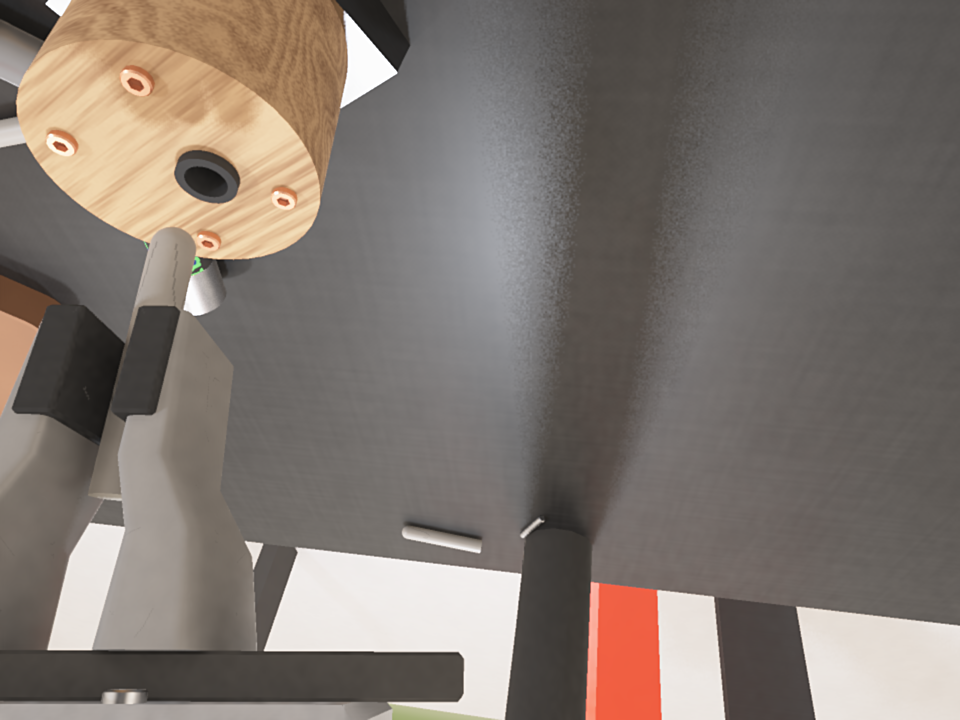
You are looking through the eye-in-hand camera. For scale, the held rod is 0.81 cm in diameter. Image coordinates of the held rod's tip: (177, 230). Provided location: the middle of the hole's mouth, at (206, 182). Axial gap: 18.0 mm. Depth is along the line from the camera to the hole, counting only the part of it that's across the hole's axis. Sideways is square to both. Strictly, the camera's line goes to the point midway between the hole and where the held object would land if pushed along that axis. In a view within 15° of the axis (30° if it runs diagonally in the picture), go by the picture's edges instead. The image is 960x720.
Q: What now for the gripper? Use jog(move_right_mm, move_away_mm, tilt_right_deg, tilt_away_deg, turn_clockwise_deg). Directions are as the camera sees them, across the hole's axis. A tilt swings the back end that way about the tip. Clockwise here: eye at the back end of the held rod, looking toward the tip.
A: jog(2.0, 4.3, -5, -8, 0)
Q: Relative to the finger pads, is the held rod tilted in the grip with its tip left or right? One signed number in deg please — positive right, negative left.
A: 1
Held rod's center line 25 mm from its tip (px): (150, 348)
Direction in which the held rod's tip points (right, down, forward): [0.03, -0.93, 0.36]
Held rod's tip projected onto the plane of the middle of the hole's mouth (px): (201, 165)
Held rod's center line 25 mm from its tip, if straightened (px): (138, 337)
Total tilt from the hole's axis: 10 degrees
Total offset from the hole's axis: 5 mm
